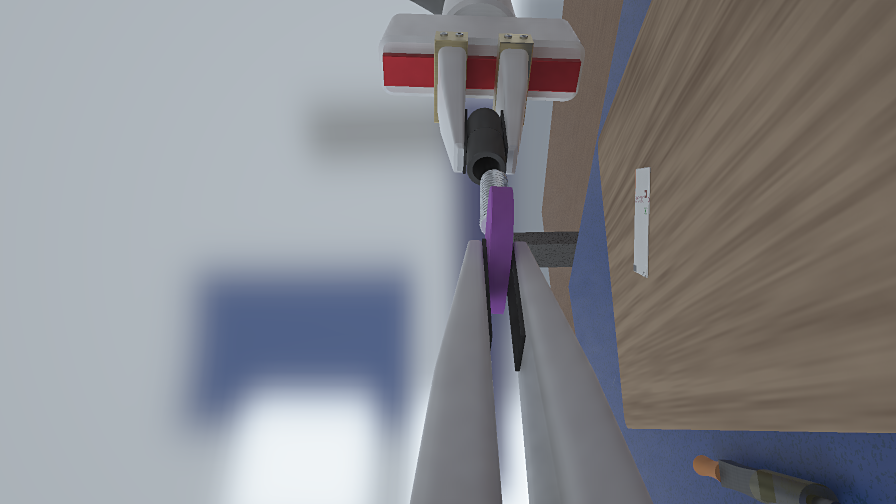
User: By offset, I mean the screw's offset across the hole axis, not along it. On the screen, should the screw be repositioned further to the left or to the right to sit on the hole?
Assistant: It should be repositioned further to the left.
